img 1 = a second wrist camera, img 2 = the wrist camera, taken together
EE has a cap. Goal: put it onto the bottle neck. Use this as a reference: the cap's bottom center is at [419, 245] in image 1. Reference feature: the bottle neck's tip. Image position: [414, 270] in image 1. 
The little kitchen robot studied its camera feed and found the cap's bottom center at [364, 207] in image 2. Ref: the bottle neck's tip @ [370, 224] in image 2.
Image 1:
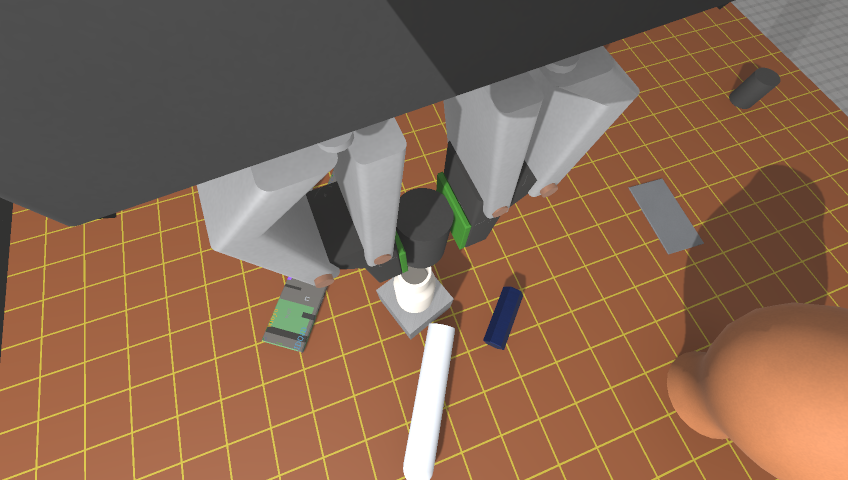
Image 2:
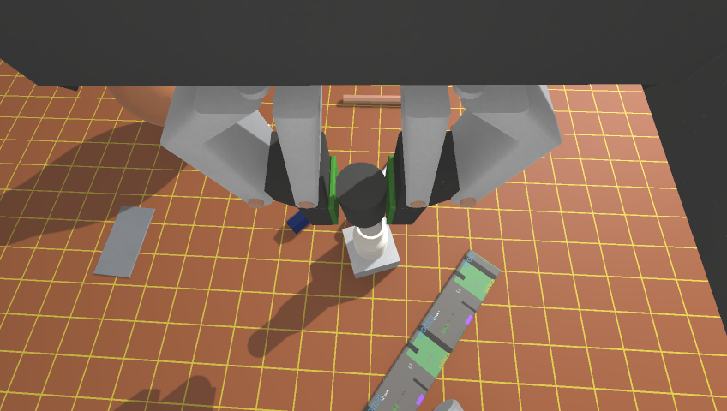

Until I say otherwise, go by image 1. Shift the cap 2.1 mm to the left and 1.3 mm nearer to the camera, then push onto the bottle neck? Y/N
No. Swing the cap's upper end 2° nearer to the camera, pivoting on its bottom. Then make that move, and guide it straight on.
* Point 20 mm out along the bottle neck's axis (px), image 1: [414, 255]
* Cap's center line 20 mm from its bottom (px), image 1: [422, 219]
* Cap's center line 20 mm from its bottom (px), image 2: [361, 189]
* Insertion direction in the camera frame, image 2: [0.02, 0.35, 0.94]
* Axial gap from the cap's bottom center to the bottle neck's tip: 27.7 mm
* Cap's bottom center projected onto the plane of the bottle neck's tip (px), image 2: [365, 225]
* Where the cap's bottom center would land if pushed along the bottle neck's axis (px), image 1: [419, 267]

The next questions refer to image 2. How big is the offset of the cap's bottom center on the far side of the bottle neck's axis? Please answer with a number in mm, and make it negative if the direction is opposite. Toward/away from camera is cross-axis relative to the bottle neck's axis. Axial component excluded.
-0.3
